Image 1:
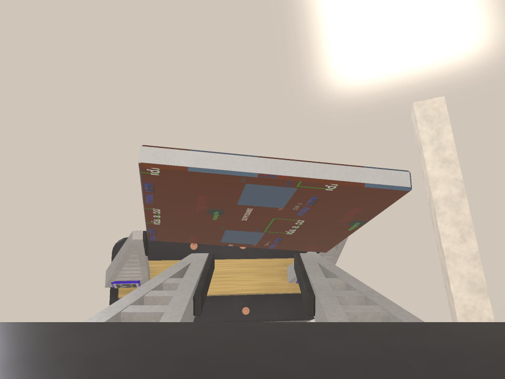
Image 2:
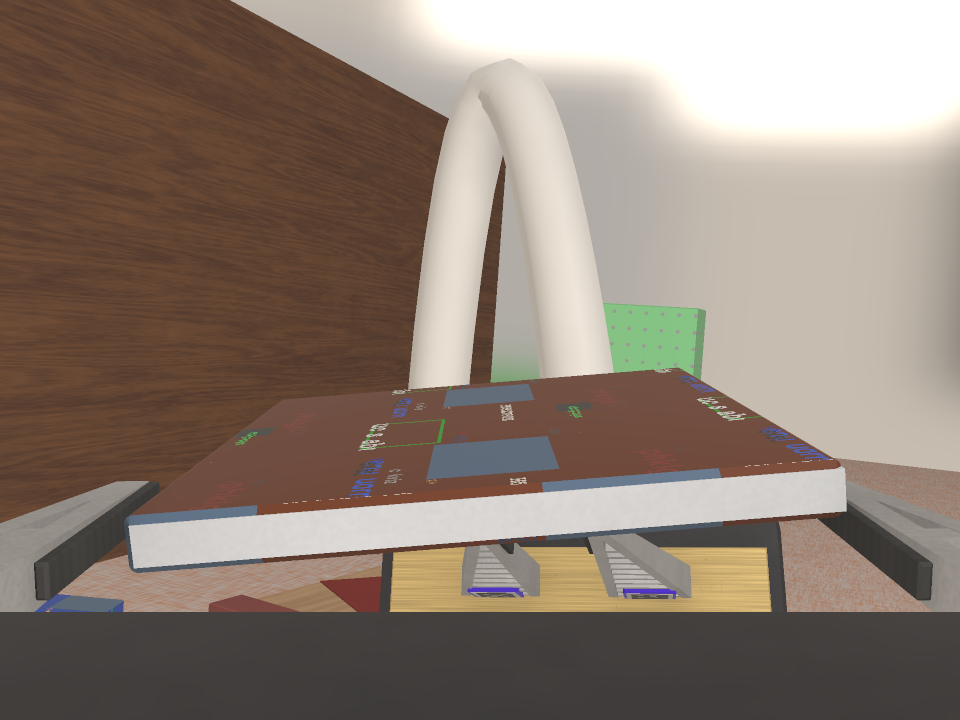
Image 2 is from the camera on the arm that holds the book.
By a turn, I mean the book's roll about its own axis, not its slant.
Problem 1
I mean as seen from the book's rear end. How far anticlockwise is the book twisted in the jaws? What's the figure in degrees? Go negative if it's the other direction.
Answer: 5
